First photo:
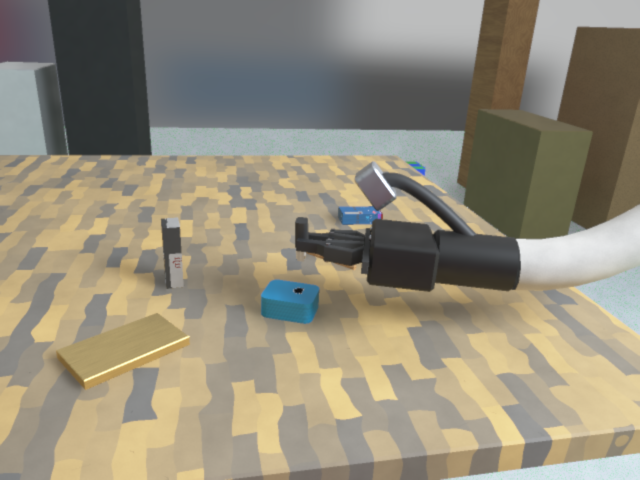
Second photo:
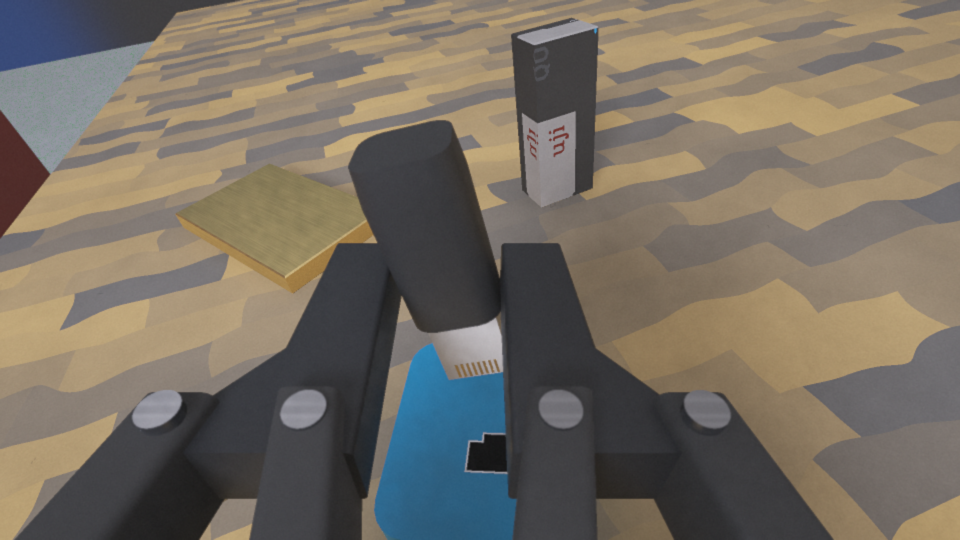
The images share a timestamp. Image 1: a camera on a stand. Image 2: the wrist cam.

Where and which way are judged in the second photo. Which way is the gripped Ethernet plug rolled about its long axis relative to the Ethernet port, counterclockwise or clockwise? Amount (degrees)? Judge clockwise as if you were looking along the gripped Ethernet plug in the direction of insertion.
Counterclockwise, 5.8 degrees
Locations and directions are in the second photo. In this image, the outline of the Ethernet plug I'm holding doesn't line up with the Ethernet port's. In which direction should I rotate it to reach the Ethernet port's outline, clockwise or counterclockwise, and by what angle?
Clockwise, 5.8°.
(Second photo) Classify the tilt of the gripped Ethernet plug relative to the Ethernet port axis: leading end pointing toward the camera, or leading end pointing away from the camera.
Toward
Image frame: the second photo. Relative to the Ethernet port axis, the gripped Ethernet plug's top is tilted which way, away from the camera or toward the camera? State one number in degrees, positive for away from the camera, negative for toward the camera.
+2.3
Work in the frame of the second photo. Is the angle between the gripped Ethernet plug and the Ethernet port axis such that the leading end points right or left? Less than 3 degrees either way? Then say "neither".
Right
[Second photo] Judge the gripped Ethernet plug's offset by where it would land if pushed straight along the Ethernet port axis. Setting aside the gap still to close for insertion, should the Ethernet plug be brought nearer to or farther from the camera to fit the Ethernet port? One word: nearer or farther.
farther
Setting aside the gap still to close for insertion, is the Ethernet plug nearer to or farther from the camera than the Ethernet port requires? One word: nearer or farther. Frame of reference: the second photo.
nearer
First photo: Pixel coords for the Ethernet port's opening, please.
(299, 290)
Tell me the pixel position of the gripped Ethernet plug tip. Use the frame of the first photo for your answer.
(301, 258)
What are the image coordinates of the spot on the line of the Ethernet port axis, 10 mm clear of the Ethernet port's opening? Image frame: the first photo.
(299, 282)
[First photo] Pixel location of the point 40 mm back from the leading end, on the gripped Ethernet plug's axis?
(301, 223)
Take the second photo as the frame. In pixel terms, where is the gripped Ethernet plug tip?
(480, 361)
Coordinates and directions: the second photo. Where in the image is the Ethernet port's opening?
(493, 456)
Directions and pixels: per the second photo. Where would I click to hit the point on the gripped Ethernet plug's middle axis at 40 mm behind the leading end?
(410, 171)
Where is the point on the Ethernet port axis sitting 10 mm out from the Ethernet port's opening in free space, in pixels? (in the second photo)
(489, 434)
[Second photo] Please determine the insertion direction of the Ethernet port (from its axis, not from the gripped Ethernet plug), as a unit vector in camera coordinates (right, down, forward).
[0.12, 0.75, 0.65]
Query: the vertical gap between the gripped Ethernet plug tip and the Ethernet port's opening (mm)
37 mm
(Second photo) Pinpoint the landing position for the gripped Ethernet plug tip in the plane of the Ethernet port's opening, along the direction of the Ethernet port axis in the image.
(498, 461)
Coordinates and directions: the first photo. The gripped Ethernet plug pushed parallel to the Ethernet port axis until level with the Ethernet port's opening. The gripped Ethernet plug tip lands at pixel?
(300, 290)
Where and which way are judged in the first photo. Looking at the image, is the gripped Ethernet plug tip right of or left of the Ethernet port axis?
Right
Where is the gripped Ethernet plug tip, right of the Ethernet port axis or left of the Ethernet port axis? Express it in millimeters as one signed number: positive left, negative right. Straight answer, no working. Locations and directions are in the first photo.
-1
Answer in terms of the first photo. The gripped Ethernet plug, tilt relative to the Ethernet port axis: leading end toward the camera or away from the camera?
Away
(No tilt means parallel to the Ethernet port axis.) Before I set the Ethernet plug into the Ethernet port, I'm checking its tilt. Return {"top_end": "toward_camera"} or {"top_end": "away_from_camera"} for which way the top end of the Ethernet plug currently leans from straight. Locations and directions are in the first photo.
{"top_end": "toward_camera"}
